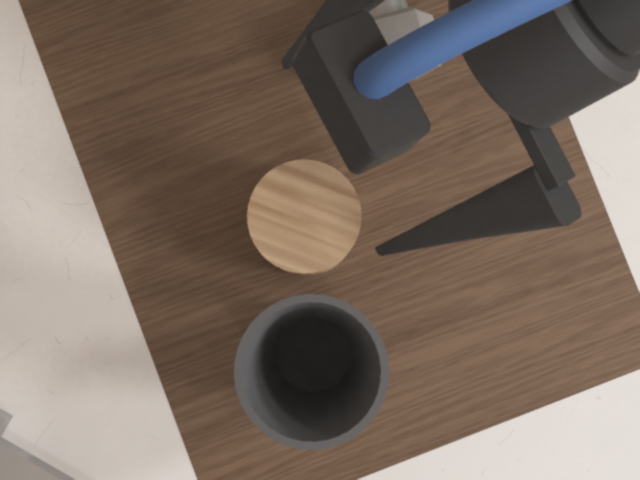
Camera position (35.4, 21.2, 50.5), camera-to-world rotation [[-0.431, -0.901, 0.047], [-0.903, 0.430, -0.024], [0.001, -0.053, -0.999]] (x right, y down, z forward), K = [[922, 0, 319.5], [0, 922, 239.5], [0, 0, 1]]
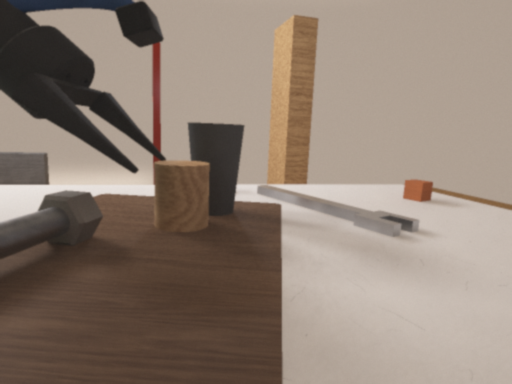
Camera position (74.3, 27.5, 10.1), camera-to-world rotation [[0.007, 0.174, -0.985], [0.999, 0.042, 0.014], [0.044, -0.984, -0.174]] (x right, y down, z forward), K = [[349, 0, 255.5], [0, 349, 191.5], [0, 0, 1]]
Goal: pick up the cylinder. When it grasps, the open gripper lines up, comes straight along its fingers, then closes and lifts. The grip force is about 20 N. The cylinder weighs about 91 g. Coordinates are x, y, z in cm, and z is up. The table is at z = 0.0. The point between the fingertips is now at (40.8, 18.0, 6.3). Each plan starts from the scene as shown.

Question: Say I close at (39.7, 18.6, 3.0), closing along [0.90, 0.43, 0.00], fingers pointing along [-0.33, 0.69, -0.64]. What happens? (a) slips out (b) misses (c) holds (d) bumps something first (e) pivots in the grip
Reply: a

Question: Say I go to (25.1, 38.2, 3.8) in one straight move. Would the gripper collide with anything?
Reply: Yes.

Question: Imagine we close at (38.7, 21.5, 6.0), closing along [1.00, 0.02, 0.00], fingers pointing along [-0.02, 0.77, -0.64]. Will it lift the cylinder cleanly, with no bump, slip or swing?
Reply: No

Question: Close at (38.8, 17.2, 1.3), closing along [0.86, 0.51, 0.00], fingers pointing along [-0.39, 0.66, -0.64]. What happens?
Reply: A finger catches its edge, and pushes it aside.

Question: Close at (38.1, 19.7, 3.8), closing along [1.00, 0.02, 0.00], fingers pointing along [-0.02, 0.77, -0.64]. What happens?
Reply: It's held firmly, and lifts cleanly.

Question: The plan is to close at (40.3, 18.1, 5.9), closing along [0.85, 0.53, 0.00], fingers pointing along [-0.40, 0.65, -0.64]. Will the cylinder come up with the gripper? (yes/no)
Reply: no

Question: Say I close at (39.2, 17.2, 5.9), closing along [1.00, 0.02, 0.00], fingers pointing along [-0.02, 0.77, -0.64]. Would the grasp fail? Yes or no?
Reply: Yes

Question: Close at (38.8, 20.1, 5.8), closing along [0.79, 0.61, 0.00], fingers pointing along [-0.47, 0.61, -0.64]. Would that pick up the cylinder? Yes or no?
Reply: Yes

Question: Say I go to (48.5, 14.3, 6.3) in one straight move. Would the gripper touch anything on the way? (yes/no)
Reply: no

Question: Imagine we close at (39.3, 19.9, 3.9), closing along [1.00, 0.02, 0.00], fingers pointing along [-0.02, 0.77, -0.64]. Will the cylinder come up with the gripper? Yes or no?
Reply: Yes
